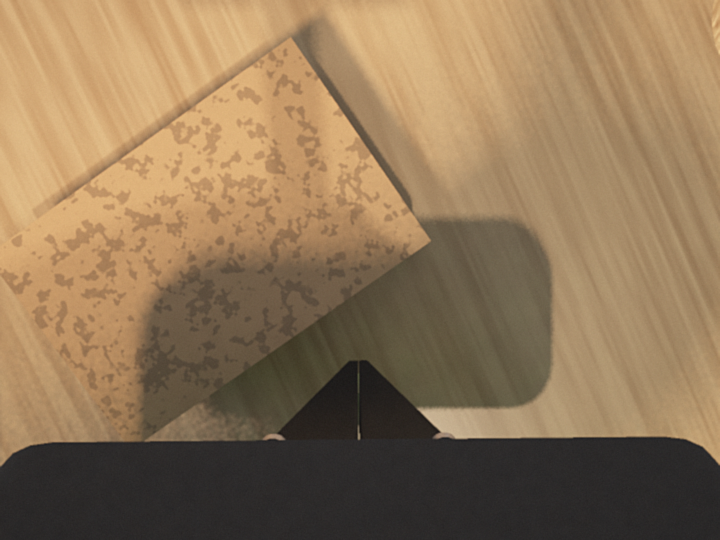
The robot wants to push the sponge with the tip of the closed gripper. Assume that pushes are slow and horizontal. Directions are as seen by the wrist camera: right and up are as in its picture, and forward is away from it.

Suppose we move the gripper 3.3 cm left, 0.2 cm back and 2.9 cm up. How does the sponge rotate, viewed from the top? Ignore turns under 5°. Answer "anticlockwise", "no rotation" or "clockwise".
no rotation
